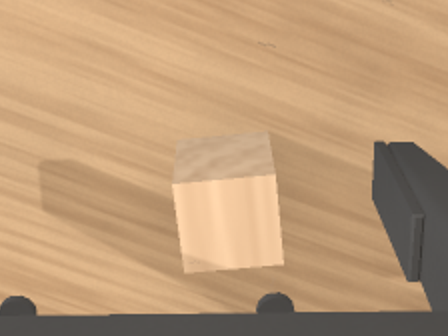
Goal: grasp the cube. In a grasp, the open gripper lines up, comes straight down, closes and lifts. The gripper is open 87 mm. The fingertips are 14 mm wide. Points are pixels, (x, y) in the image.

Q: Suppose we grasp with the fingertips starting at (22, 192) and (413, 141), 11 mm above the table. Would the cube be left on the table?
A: No.
